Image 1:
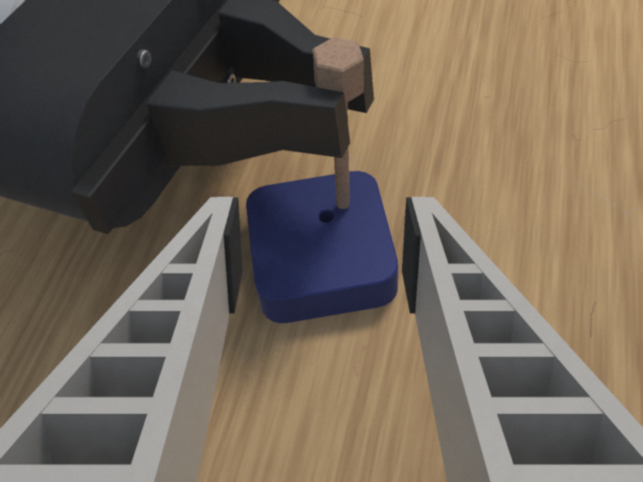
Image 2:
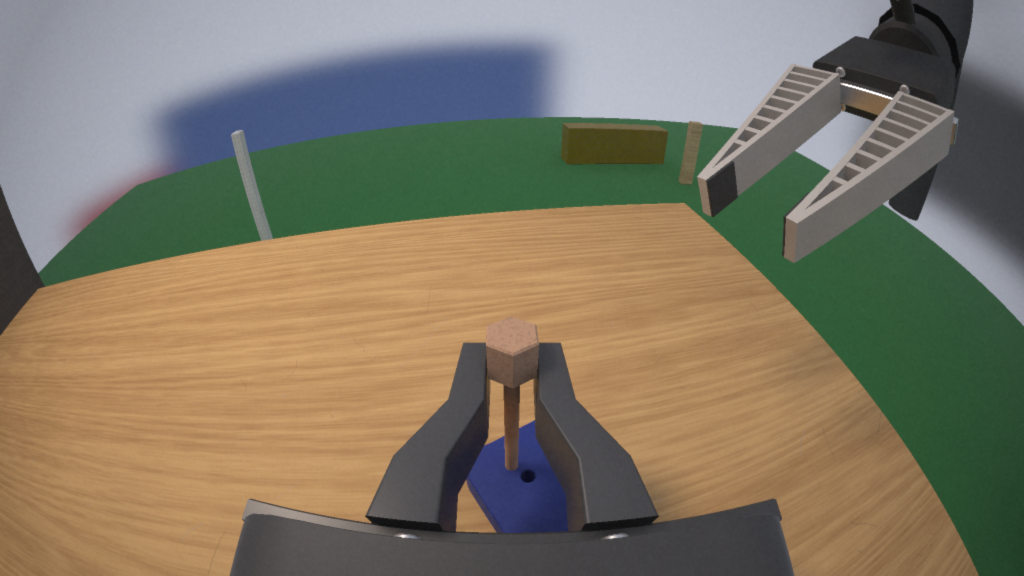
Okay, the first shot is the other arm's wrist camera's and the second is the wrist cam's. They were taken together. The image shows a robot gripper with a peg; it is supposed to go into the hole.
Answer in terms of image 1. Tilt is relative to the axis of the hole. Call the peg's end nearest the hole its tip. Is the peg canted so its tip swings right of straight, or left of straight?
Left

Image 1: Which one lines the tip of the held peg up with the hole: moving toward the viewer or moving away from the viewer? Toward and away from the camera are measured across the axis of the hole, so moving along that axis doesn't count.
Toward

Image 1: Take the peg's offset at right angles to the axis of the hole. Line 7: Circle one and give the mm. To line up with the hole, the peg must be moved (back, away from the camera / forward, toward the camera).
Forward, toward the camera, 3 mm

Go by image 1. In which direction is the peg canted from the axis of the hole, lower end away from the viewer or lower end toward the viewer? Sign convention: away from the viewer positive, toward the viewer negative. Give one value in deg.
1

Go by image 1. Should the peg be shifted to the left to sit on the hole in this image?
Yes

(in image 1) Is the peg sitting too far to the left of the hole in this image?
No

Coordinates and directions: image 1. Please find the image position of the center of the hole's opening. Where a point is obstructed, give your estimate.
[326, 215]

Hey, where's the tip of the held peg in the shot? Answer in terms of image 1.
[342, 203]

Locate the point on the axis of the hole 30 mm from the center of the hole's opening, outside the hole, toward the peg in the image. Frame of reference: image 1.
[318, 152]

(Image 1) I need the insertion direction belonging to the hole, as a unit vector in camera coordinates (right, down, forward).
[0.08, 0.60, 0.80]

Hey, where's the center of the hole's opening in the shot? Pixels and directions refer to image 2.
[527, 476]

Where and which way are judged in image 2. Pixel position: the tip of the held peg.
[511, 465]

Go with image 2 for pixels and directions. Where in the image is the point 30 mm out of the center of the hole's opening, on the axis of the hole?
[531, 431]

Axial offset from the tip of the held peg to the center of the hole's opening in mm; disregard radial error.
1 mm

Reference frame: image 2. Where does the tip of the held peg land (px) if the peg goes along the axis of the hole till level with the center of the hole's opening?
[511, 467]

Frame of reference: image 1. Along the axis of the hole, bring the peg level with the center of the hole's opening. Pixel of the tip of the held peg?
[343, 206]

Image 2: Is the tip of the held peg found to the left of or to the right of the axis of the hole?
Left

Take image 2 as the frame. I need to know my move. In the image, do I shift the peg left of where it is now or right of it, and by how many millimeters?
Right of it, 6 mm
